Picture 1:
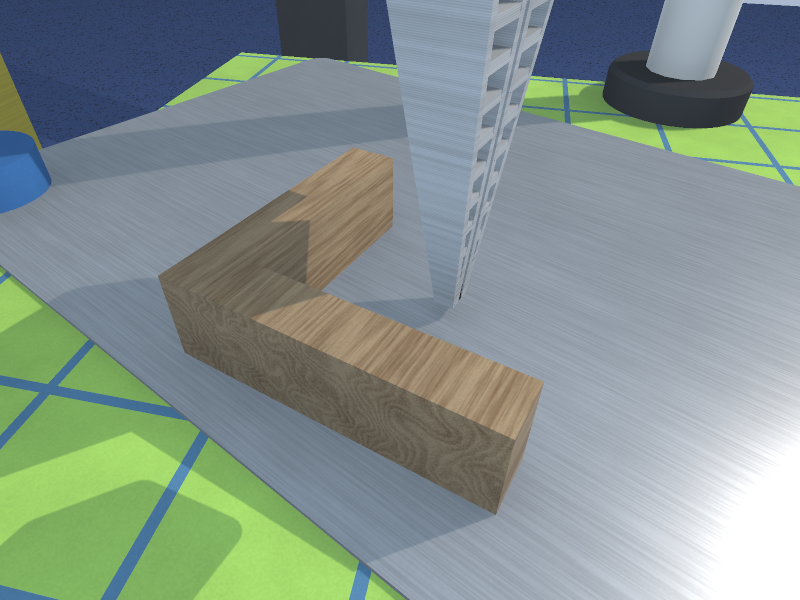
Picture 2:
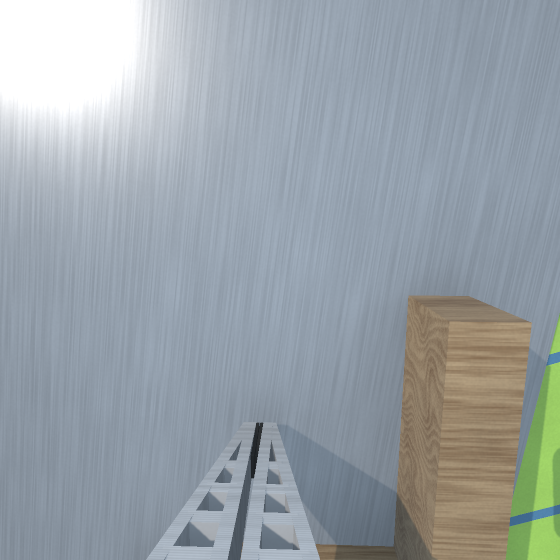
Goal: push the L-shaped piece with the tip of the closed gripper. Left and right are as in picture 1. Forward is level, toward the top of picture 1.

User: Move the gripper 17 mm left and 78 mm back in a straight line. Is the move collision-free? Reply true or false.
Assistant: false
